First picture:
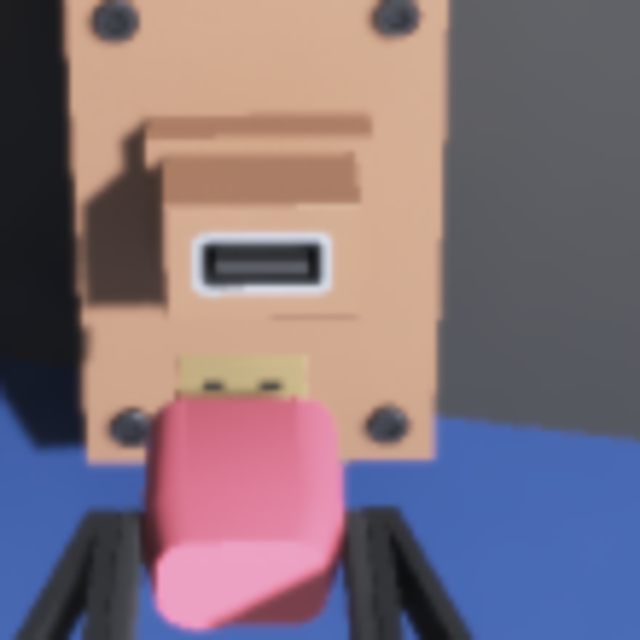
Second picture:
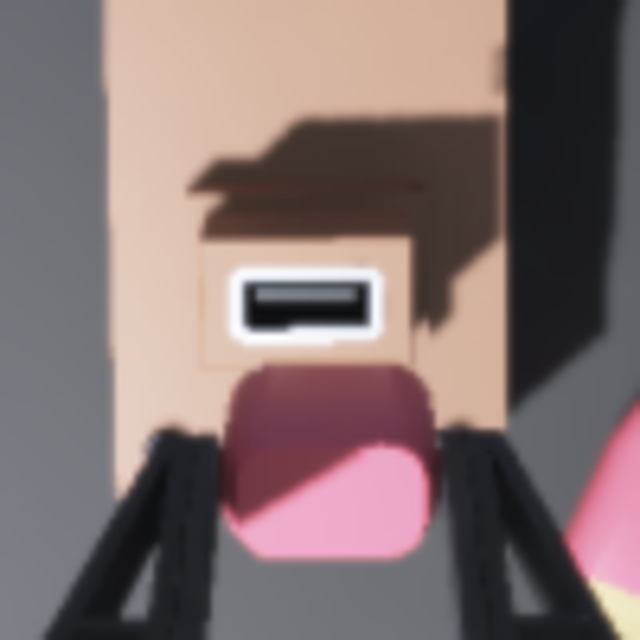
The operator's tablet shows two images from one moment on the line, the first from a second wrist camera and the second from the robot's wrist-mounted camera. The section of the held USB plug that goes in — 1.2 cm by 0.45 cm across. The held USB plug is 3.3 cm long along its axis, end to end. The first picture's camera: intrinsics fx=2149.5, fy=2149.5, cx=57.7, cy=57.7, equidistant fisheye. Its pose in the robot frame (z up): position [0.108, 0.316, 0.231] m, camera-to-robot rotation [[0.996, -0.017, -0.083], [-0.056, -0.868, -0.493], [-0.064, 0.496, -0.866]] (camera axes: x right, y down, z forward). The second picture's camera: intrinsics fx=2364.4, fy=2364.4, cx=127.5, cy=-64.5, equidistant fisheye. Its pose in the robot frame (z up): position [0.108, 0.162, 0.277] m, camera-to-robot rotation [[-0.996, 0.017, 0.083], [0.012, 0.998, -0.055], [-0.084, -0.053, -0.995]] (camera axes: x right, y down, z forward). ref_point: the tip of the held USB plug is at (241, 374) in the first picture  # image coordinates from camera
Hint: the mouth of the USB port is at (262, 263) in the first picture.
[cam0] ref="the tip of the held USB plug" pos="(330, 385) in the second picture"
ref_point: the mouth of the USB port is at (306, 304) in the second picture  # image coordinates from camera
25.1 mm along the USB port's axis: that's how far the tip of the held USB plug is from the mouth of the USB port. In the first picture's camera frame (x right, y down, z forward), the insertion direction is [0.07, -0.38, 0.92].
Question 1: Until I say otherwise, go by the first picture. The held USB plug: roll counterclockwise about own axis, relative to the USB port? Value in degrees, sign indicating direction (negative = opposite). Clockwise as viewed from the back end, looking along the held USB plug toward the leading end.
0
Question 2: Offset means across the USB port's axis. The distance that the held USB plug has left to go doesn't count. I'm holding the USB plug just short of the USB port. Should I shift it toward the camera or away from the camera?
I should shift it away from the camera.
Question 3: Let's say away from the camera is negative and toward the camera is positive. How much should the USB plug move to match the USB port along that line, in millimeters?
-2 mm
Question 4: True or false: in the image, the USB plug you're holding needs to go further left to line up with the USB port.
False
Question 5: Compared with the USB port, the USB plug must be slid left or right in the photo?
Right
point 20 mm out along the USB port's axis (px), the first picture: (265, 360)
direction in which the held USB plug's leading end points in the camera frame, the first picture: [0.07, -0.38, 0.92]
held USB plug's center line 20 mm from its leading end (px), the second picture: (330, 451)
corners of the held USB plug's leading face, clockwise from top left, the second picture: (261, 361), (399, 360), (399, 409), (261, 411)
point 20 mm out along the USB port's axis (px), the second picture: (304, 355)
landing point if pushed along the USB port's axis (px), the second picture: (329, 319)
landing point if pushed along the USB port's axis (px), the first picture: (240, 251)
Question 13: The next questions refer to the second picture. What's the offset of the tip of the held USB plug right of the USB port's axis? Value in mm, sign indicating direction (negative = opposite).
2
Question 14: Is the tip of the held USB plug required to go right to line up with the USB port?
no
